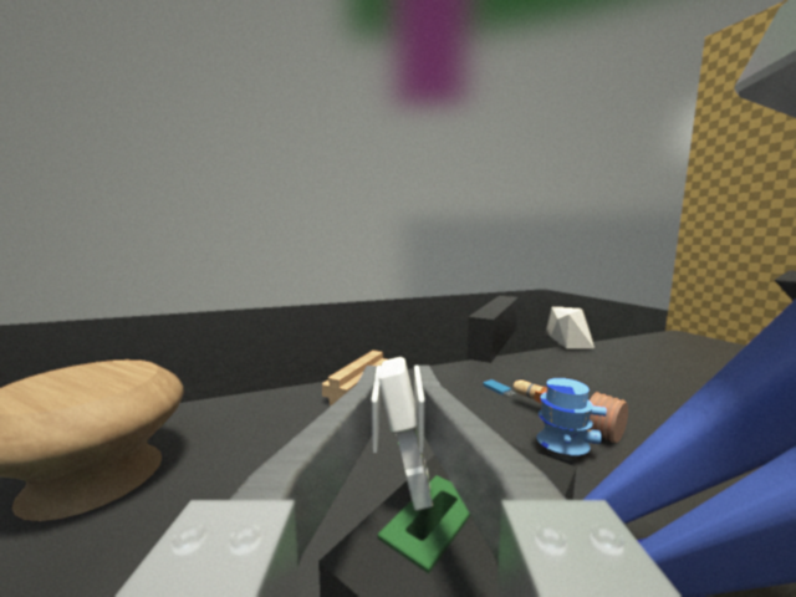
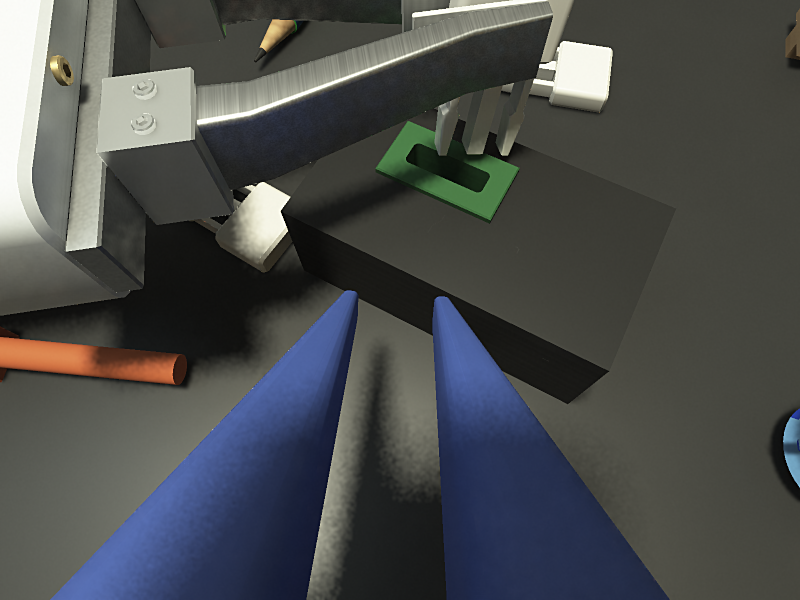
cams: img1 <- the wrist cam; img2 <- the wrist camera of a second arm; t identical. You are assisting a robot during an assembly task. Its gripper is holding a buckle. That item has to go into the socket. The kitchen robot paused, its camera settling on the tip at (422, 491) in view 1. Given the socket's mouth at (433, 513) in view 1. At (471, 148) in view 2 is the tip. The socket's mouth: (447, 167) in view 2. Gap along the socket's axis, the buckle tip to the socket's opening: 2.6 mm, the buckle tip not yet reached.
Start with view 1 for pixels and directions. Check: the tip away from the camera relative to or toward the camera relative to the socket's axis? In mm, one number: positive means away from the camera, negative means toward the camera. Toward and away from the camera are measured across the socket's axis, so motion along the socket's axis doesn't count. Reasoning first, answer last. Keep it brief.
View 1: tip at (422, 491), socket at (433, 513)
View 2: tip at (471, 148), socket at (447, 167)
Let g be the gap along the axis, d the offset away from view 1's camera, and s the offset to the right in view 1
s ≈ -3.8 mm
In view 1 it looks 6.4 mm out along the axis: 0.75 g + 0.66 d + 0.01 s = 6.4
In view 2 it looks 6.0 mm across the axis (right is positive): 0.98 d + 0.18 s = 6.0
Solving: g = 2.6 mm, d = 6.8 mm
Final answer: 6.8
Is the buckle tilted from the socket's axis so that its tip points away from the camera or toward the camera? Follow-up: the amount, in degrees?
toward, 9°
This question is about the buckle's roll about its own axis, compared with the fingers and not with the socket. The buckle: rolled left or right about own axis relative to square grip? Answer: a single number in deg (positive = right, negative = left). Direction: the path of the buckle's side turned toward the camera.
-1
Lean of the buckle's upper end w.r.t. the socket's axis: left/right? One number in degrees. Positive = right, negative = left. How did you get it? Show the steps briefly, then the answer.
Tip at (422, 491)
30 mm back along its center line: (402, 409)
If it were straight, that would be at (423, 413)
The difference has a component of 21.7 px left
At about 2.84 px/mm, that's 21.7 / 2.84 = 7.6 mm
Its upper end leans asin(7.6 / 30) = 15° that way, so its tip points right
Final answer: -15
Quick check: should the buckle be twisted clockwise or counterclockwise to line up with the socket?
clockwise
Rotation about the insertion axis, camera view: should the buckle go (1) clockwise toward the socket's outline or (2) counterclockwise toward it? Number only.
1
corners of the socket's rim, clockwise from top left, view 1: (441, 489), (459, 498), (422, 542), (403, 530)
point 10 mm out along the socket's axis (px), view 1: (433, 487)
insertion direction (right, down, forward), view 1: [0.00, 0.99, 0.17]
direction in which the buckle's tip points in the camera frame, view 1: [0.24, 0.97, -0.02]
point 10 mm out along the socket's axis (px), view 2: (450, 143)
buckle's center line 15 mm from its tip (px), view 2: (485, 99)
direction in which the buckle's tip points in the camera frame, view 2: [-0.13, 0.62, 0.78]
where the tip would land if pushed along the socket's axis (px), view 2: (470, 154)
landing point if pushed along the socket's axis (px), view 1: (422, 497)
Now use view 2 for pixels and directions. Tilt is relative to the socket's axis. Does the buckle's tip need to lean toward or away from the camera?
It needs to lean away from the camera.
